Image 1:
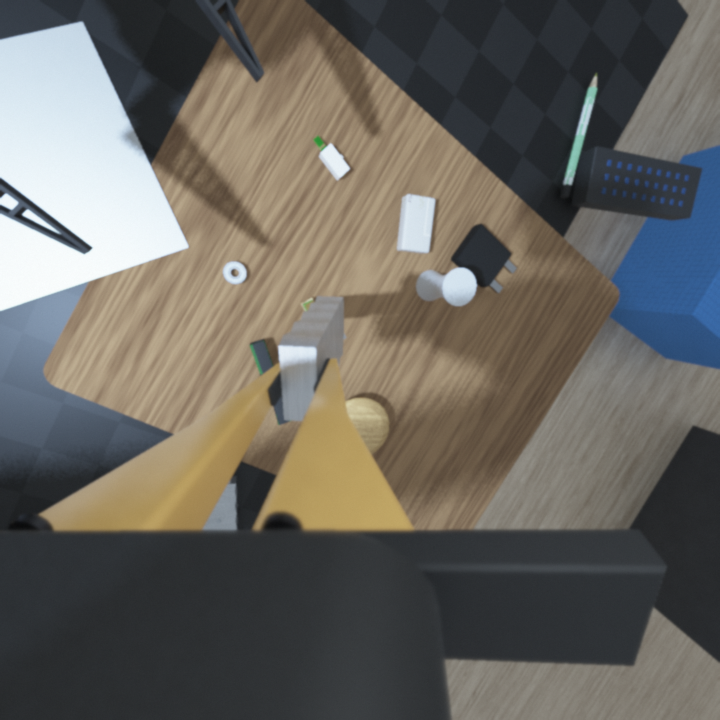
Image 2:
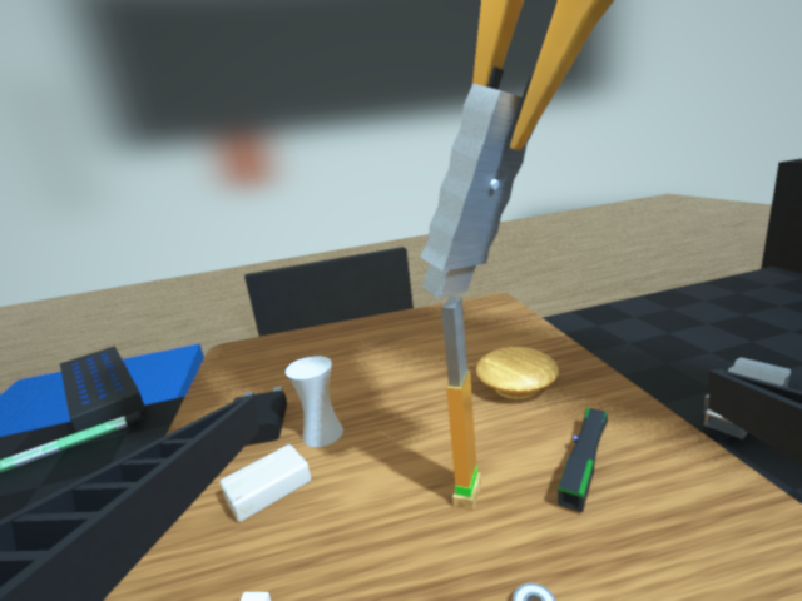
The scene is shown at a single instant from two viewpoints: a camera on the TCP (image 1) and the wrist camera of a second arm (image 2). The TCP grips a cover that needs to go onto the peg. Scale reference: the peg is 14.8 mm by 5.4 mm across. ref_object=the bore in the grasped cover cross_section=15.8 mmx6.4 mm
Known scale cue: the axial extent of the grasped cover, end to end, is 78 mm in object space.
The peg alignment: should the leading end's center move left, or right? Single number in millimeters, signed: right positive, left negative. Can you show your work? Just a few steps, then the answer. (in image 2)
Leading end at [444, 289], peg at [452, 301]
Gap along the axis ≈ 8.2 mm
Pushed straight on, it lands at [446, 307]
Its miss has a component of 6.0 px left
Scale that way ≈ 2.3 px/mm
Offset = 6.0 / 2.3 = 2.6 mm
Final answer: +2.6

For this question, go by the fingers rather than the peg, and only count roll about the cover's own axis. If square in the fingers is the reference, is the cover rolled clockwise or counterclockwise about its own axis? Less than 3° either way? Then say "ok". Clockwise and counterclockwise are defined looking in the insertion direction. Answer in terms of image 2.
clockwise

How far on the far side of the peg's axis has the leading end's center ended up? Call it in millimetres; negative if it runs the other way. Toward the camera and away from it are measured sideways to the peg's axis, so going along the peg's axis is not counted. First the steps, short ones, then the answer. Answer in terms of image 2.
Image 2: leading end at [444, 289], peg at [452, 301]
Image 1: leading end at [334, 318], peg at [336, 328]
Let g be the gap along the axis, d the offset away from image 2's camera, and s the offset to the right in image 2
s ≈ -2.6 mm
In image 2 it looks 5.3 mm out along the axis: 0.93 g + 0.36 d = 5.3
In image 1 it looks -3.8 mm out along the axis: 0.24 g + 0.95 d - 0.19 s = -3.8
Solving: g = 8.3 mm, d = -6.6 mm
Final answer: -6.6

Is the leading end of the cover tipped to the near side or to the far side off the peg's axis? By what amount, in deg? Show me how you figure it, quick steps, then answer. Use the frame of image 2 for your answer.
If it were straight, the cover would be seen about 71° from end-on
It's seen about 66° from end-on
Its back end leans 71 - 66 = 5° to the near side, so its leading end points to the far side
Final answer: far side, 5°

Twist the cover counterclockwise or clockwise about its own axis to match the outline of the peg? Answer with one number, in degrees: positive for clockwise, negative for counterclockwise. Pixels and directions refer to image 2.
-26

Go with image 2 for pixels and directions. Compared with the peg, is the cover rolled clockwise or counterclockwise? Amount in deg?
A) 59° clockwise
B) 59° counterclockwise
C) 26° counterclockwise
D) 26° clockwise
D

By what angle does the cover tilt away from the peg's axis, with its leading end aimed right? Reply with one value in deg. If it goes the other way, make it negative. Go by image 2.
-21

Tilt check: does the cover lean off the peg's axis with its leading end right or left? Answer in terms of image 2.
left
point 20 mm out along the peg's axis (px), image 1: [344, 333]
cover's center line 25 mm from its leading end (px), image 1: [326, 333]
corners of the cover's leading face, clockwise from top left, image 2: [421, 287], [451, 281], [467, 292], [438, 299]
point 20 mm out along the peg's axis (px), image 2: [448, 258]
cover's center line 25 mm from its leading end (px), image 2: [462, 235]
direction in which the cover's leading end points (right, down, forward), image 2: [-0.24, 0.86, 0.44]
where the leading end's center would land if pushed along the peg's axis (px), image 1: [331, 316]

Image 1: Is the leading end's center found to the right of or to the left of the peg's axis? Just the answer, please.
left

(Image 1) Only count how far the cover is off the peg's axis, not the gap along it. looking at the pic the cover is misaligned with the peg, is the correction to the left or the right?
to the right
